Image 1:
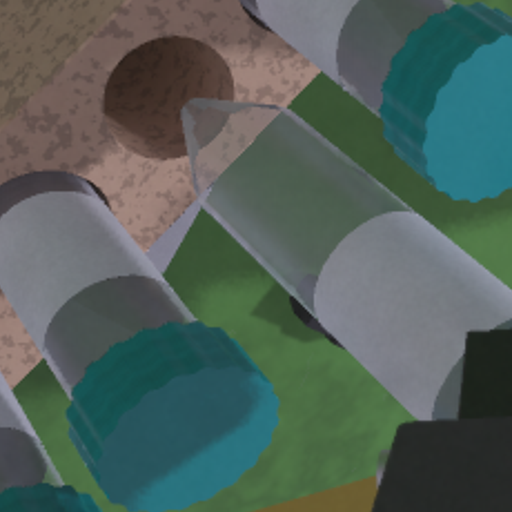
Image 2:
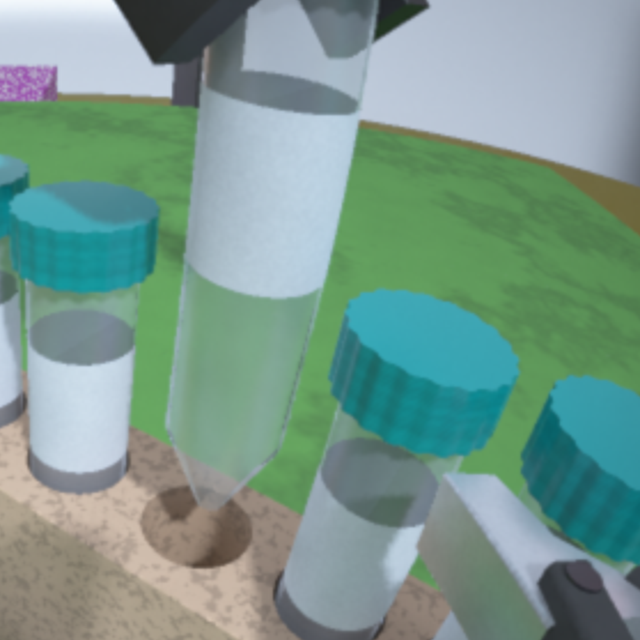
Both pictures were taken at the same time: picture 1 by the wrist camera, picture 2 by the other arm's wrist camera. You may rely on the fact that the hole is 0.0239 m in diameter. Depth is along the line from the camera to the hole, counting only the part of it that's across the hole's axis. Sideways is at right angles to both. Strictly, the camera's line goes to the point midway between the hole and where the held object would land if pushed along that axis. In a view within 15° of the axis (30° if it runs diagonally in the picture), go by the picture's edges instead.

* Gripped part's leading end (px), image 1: (195, 112)
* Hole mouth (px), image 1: (171, 100)
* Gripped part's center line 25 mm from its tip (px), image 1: (272, 181)
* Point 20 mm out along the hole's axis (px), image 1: (222, 151)
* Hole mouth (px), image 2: (196, 525)
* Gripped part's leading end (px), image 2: (209, 500)
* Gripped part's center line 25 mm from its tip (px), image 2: (229, 404)
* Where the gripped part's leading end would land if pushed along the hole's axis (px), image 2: (204, 527)
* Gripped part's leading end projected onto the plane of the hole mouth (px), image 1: (176, 92)
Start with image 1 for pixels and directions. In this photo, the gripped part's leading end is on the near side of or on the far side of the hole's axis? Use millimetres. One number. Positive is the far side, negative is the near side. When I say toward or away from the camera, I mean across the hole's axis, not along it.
-0.5
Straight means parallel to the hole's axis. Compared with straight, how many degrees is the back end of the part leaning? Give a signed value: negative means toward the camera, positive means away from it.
+2.8°
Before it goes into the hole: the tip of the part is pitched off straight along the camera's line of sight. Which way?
Toward the lens
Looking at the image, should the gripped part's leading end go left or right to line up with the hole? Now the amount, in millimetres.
1.5 mm left
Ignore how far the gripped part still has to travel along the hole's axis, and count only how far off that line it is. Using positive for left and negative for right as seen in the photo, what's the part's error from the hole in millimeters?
-1.5 mm
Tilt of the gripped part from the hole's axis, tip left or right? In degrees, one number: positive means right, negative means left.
-2.2
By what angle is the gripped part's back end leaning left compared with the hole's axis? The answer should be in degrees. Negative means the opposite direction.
-2.2
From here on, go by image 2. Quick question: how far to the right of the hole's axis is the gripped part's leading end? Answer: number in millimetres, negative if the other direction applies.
1.6
